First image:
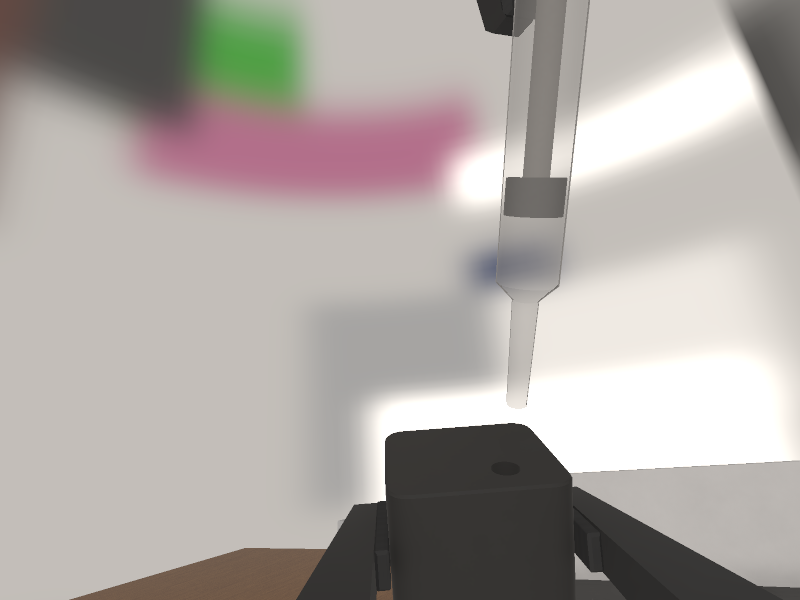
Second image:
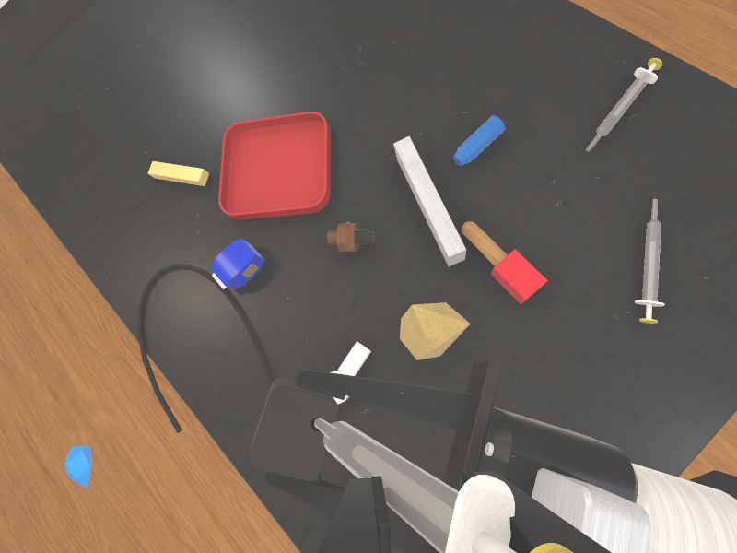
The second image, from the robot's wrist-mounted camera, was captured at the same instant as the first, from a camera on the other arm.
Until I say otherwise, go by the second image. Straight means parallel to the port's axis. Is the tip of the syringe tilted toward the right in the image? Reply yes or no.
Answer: no
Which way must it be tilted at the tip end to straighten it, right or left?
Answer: right
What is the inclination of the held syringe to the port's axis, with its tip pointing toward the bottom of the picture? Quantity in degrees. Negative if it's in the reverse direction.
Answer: 0.5
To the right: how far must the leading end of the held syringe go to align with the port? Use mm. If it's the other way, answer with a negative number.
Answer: 0.5
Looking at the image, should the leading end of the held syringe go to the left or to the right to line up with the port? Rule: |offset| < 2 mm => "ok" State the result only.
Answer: ok
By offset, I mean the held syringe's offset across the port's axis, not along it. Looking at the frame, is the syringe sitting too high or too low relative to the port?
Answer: Too high
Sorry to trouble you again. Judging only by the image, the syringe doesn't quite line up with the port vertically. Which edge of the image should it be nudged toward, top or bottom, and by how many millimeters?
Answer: Bottom, 3.2 mm
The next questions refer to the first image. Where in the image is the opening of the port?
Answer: (505, 468)
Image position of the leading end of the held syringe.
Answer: (516, 404)
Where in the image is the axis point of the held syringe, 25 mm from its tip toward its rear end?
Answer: (528, 270)
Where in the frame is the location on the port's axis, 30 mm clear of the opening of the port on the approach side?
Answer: (498, 305)
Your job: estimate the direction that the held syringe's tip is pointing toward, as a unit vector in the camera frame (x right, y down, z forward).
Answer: [-0.01, 0.96, 0.26]
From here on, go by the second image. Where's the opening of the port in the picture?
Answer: (317, 424)
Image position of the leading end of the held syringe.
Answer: (318, 422)
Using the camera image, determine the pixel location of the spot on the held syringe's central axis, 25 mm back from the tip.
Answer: (341, 439)
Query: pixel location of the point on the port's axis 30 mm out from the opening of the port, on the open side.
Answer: (325, 446)
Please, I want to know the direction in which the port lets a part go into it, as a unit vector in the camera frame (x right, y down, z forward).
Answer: [-0.21, 0.11, 0.97]
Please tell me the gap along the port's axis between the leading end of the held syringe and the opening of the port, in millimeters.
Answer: 11.4
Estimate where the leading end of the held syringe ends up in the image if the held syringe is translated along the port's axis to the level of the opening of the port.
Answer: (316, 416)
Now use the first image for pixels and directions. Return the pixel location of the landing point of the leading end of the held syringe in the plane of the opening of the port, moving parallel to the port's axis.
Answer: (518, 463)
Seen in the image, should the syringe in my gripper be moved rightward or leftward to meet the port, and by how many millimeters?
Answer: Leftward, 2.4 mm
